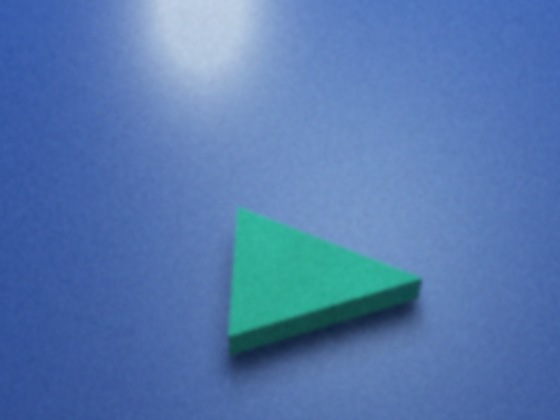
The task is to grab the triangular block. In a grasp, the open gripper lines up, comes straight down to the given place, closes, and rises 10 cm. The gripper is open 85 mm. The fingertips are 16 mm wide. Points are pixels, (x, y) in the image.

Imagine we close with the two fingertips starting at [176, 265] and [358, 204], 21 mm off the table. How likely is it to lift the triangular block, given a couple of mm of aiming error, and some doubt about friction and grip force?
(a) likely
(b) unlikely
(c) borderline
b
